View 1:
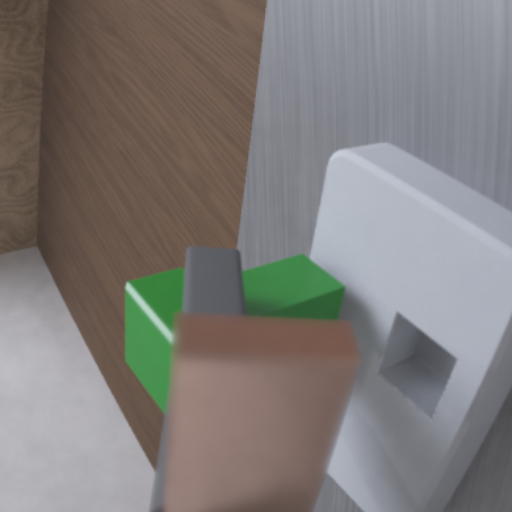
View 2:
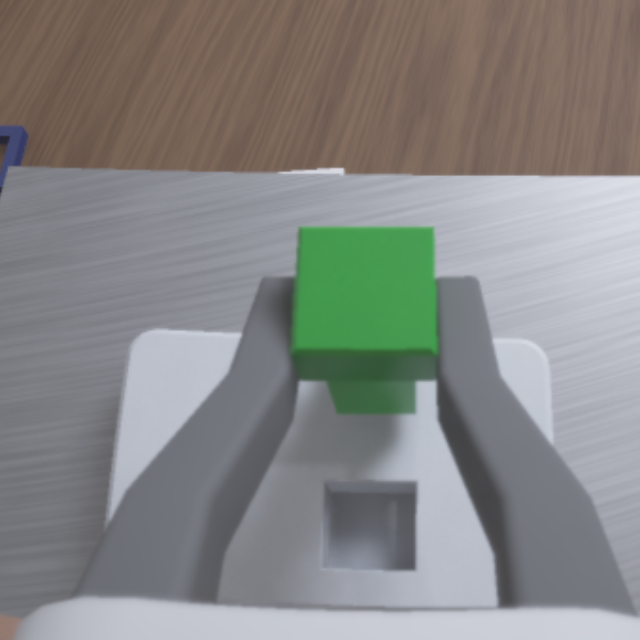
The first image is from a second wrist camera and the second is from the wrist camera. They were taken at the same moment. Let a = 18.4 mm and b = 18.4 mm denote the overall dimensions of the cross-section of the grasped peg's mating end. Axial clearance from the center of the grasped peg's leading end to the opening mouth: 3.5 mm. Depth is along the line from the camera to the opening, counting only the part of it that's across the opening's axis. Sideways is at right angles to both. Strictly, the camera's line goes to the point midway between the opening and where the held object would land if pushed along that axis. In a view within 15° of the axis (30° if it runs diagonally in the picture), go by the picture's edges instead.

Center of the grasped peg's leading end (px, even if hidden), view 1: [320, 295]
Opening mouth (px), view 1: [414, 366]
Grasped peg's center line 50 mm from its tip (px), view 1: [165, 347]
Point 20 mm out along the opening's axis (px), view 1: [360, 394]
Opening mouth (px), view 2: [369, 525]
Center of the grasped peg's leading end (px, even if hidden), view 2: [377, 378]
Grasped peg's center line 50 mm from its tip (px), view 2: [365, 298]
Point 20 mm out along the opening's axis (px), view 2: [364, 512]
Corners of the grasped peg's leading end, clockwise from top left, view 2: [343, 346], [411, 346], [411, 411], [341, 411]
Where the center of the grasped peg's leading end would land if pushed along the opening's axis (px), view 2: [377, 383]
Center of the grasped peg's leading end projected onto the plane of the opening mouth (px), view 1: [329, 292]
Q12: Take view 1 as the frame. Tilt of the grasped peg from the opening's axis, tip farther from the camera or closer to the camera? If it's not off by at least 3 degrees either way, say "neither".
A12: neither
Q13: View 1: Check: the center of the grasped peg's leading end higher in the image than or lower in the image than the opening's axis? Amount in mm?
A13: Higher, 28 mm
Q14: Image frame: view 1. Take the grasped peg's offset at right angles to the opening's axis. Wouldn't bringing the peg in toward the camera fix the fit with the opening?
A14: Yes
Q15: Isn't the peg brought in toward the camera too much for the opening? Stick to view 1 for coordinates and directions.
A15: No
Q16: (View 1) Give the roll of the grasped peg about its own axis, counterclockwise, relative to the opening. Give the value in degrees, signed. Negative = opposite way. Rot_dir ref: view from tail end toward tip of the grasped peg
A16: +1
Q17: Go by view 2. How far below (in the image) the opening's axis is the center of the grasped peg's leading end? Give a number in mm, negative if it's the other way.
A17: -35
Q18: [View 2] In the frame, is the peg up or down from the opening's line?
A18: It's up from the line in the frame.
